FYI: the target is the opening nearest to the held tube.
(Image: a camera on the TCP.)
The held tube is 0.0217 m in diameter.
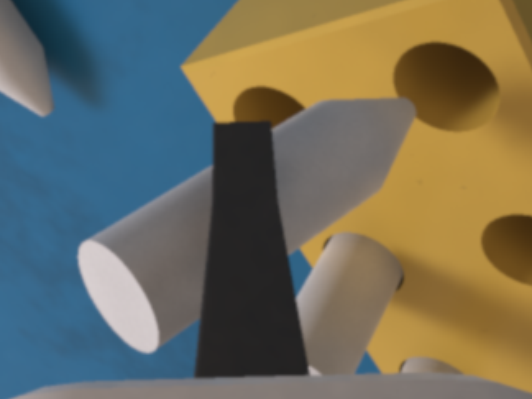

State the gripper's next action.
Tilt the held tube's back end 20° to the right, pivoting on its tip. Move the held tube 5 mm to the right and 2 mm toward the viewer. Then guide it straight in.
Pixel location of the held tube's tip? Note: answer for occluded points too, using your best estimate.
(405, 109)
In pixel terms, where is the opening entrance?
(445, 88)
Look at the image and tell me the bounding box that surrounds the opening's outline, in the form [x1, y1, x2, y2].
[393, 42, 499, 131]
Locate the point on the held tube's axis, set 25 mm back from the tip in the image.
(325, 161)
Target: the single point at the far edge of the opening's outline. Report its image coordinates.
(424, 123)
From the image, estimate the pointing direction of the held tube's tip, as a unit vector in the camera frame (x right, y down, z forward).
[0.73, -0.45, 0.52]
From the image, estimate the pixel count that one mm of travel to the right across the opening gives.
4.7
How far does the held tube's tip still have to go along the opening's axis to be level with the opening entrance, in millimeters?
10 mm
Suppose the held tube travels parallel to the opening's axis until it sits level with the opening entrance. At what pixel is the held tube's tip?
(421, 82)
